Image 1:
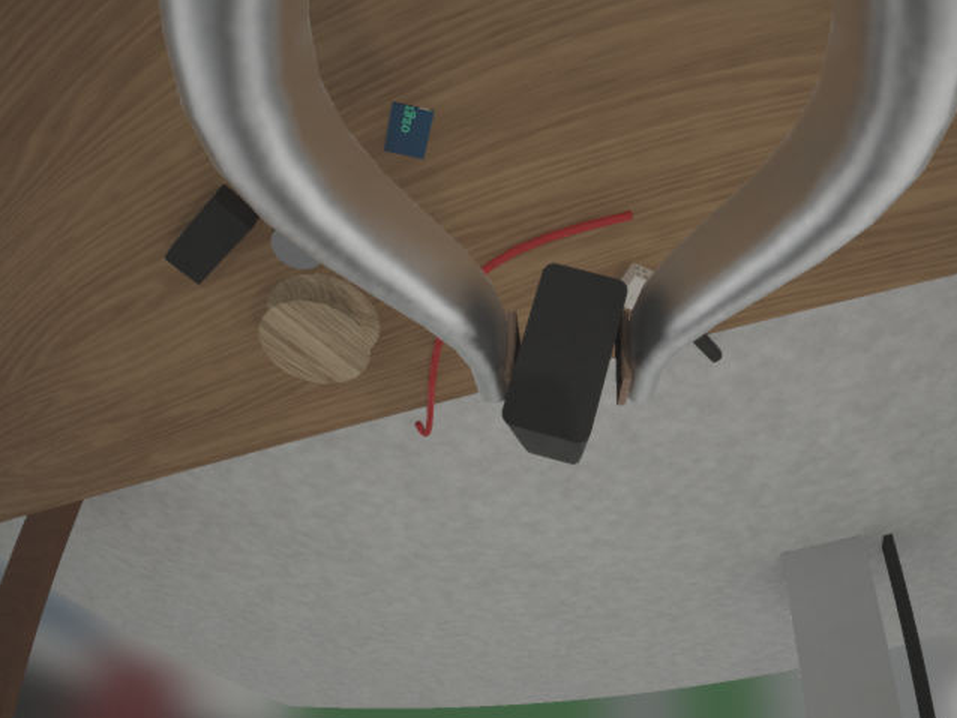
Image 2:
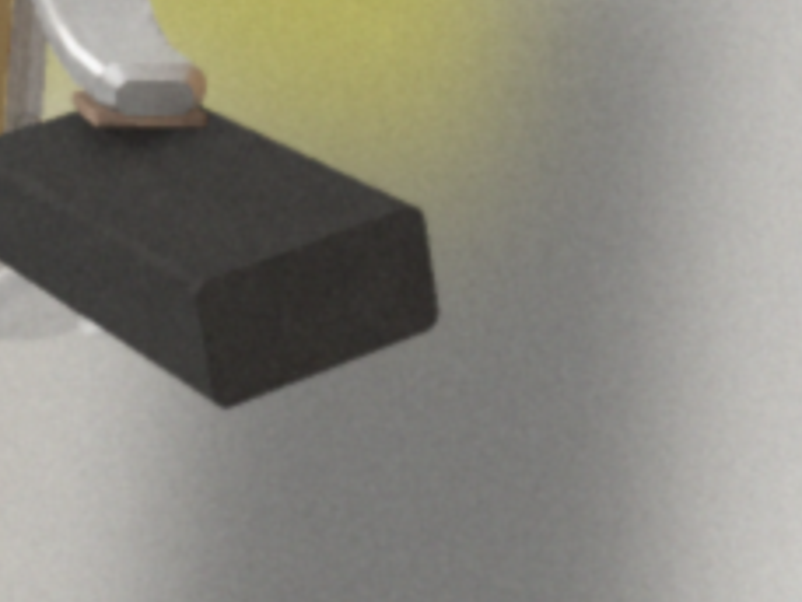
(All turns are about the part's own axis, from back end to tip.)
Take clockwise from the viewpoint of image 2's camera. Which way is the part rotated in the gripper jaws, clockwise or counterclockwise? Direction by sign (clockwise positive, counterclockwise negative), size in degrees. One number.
-15

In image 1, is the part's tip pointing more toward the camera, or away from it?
Away

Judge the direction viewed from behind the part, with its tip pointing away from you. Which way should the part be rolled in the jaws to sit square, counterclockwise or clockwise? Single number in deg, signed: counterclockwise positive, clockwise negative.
15

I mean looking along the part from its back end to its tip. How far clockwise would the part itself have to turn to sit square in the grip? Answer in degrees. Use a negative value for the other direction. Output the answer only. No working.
-15
